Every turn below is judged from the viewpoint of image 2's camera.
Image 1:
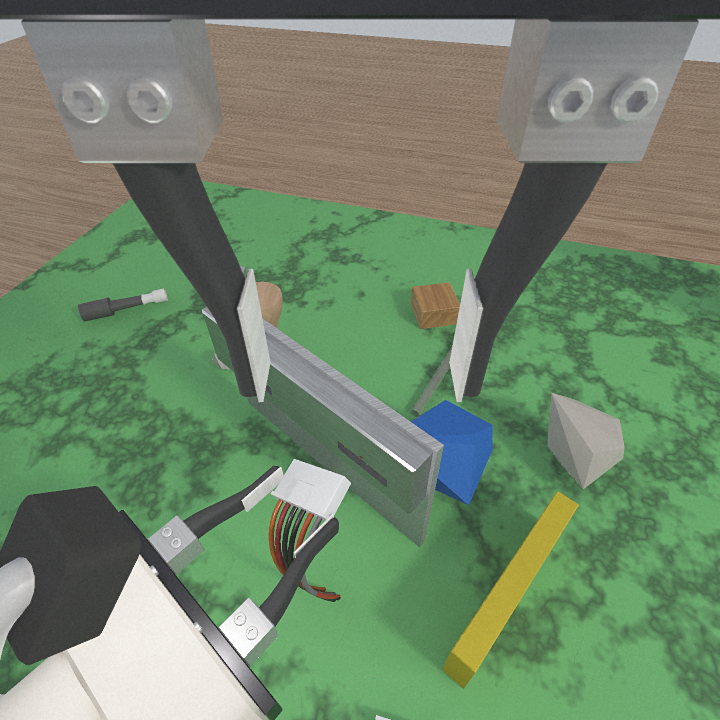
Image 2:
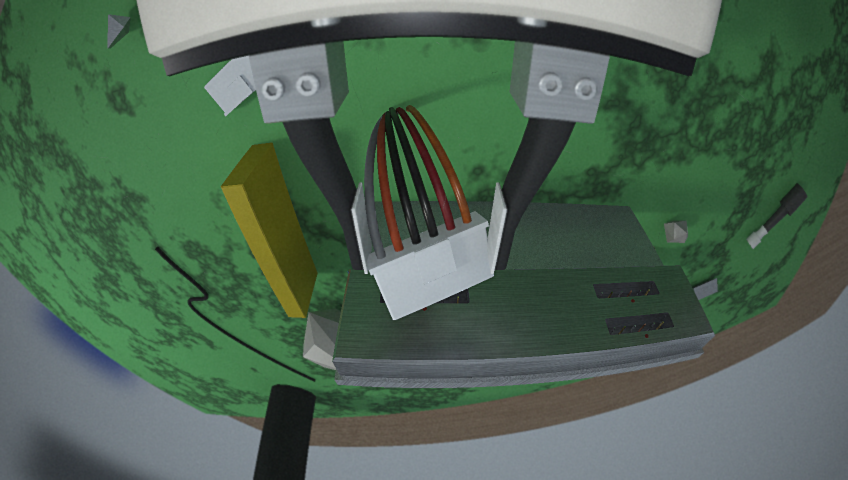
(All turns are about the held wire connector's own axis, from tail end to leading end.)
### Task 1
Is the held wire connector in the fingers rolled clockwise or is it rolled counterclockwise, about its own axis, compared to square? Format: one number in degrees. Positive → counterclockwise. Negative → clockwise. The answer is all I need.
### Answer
21
